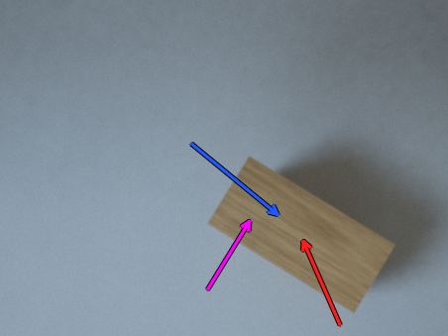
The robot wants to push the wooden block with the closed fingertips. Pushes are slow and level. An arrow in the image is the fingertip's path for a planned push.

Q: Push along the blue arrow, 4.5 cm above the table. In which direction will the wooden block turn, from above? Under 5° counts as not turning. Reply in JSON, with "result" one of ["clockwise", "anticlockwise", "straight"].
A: {"result": "straight"}
